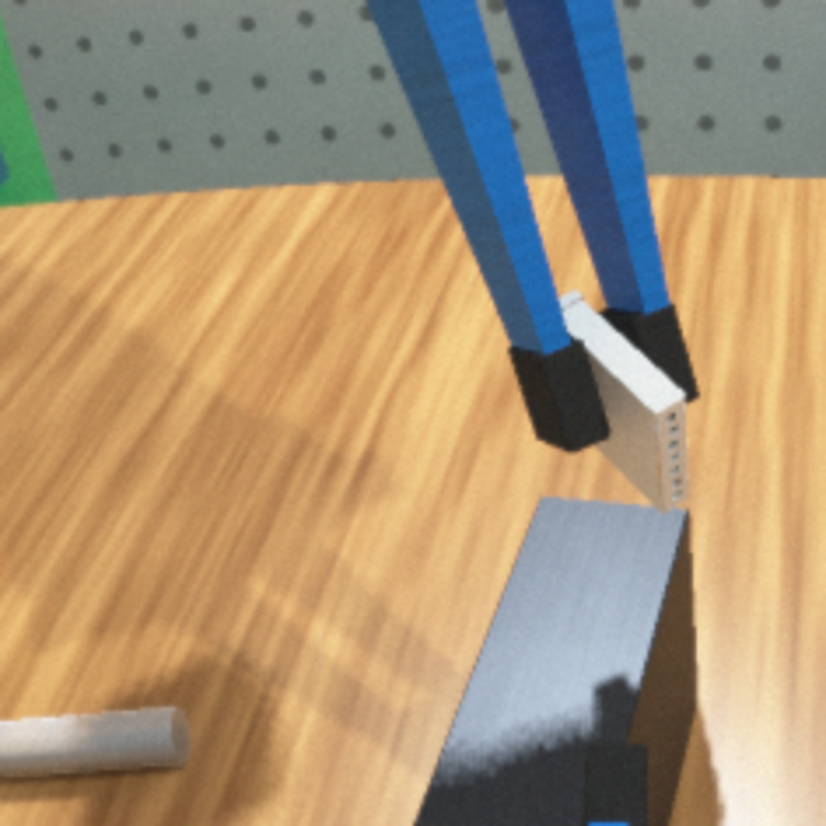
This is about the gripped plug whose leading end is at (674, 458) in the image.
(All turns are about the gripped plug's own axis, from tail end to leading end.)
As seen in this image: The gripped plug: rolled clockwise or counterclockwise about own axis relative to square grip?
counterclockwise
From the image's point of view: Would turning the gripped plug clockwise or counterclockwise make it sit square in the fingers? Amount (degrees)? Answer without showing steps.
clockwise, 5.1 degrees
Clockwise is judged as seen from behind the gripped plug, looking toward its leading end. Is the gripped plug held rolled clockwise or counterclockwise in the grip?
clockwise
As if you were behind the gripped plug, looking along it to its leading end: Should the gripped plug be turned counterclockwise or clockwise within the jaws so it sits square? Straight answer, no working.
counterclockwise
